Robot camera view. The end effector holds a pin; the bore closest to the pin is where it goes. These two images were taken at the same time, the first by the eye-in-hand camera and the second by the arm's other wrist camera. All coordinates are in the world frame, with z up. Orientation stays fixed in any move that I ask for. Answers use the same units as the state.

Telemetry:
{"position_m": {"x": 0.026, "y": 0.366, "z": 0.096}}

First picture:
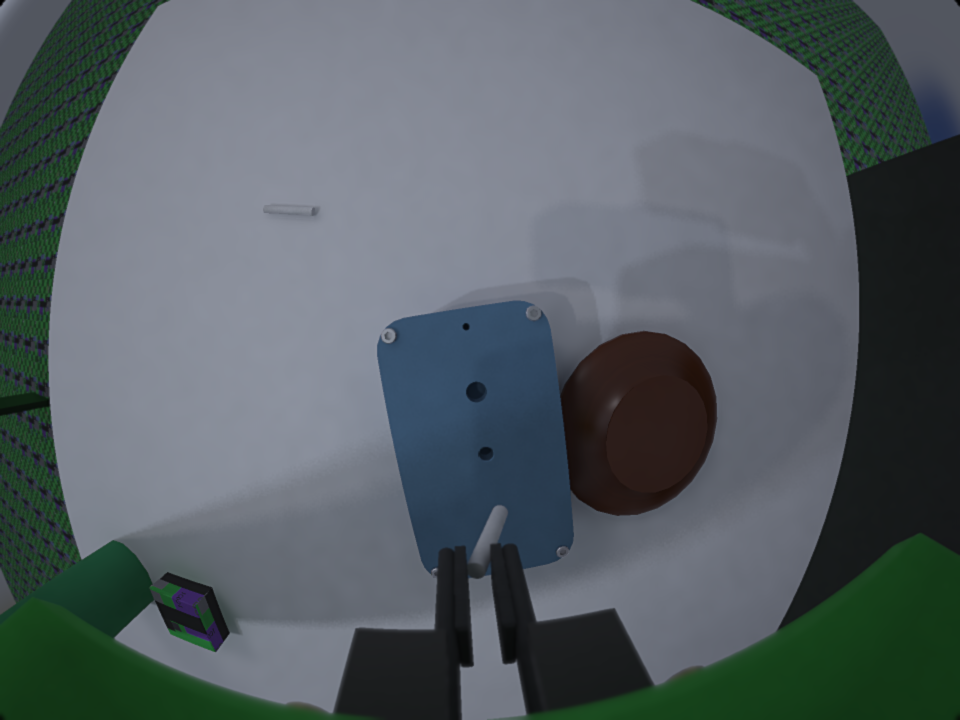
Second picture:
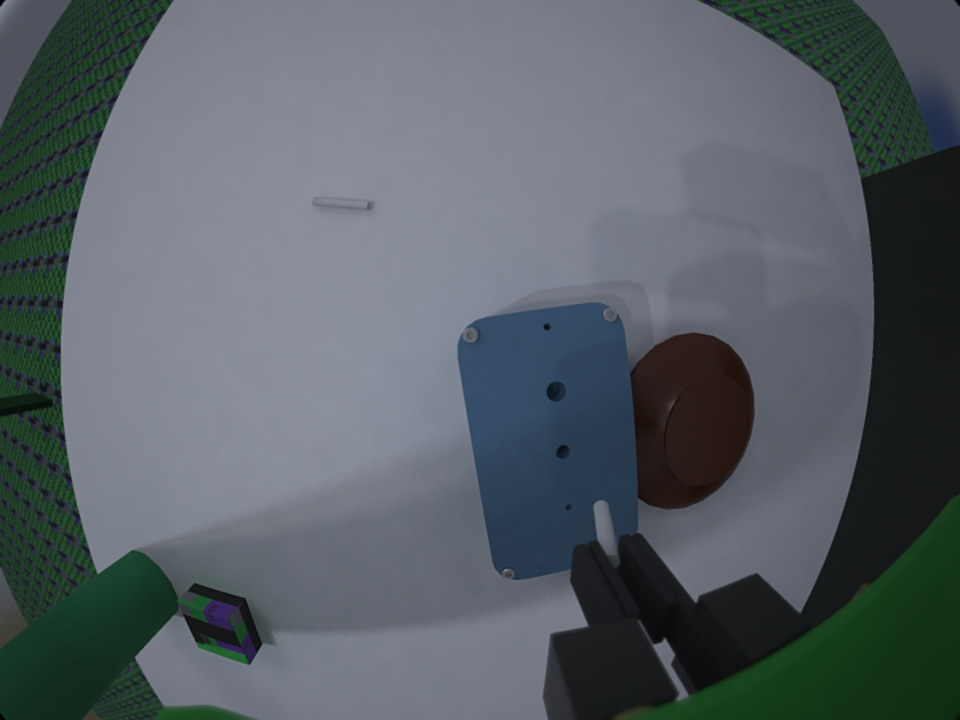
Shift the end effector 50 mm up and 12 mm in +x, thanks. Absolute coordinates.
{"x": 0.038, "y": 0.366, "z": 0.146}
